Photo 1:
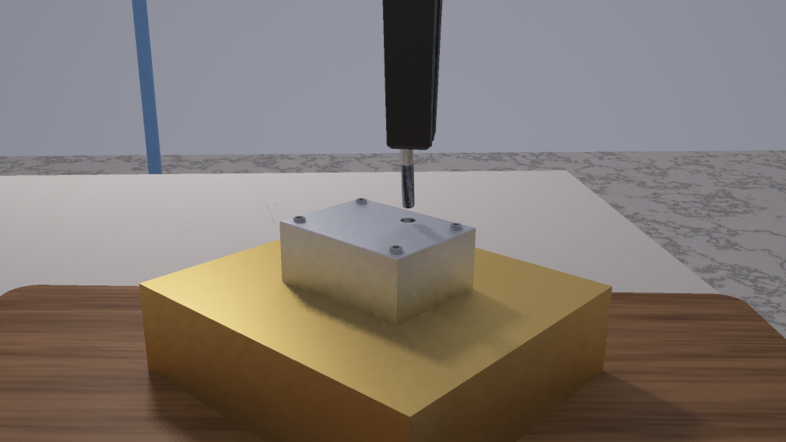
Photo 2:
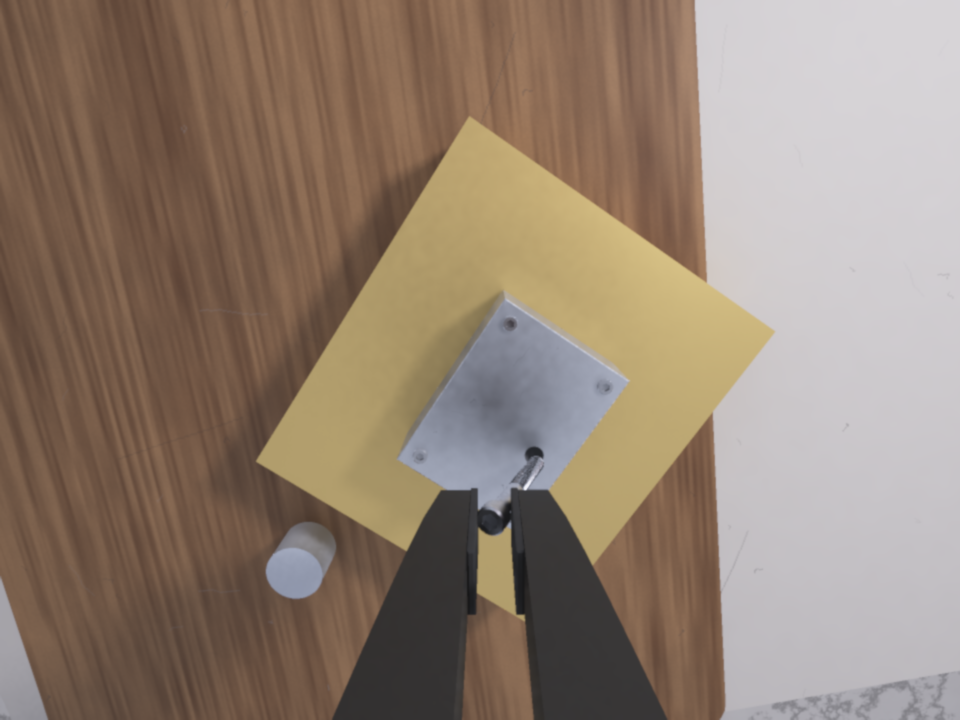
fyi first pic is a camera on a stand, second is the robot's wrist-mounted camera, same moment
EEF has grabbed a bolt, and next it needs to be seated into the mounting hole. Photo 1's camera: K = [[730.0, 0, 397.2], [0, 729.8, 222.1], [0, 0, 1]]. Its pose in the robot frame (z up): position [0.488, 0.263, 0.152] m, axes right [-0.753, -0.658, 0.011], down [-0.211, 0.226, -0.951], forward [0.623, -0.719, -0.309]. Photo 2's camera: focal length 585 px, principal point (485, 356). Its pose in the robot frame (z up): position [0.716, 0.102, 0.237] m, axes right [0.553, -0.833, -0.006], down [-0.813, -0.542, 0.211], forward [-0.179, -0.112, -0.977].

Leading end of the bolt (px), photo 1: (408, 205)
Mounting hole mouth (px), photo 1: (407, 220)
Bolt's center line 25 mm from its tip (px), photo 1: (406, 152)
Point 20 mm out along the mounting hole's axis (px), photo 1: (408, 171)
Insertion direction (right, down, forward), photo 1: [-0.01, 0.95, 0.31]
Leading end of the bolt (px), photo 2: (536, 463)
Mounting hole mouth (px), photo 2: (534, 455)
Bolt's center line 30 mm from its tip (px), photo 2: (502, 506)
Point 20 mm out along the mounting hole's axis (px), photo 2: (539, 482)
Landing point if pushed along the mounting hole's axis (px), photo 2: (535, 455)
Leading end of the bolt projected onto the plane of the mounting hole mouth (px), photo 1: (408, 220)

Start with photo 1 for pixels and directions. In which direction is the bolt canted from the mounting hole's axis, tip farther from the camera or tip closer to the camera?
Farther

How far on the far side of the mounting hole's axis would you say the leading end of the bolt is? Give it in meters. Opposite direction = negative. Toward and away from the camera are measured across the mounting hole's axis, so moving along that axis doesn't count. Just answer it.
0.0003
